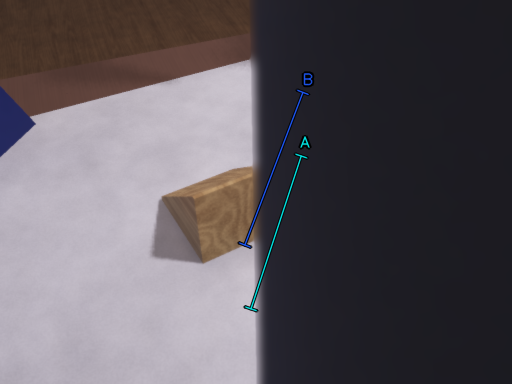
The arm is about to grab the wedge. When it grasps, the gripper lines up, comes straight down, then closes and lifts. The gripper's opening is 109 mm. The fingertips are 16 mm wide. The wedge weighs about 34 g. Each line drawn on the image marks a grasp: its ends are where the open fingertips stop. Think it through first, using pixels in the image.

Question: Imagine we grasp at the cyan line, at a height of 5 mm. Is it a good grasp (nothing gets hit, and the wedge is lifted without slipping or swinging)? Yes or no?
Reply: Open fingertips: (250, 308) and (301, 156)
Way in: clear.
The fingers overlap it by 39 mm from their tips.
They meet a corner or a slope.
That's too steep for friction to hold.
Answer: No
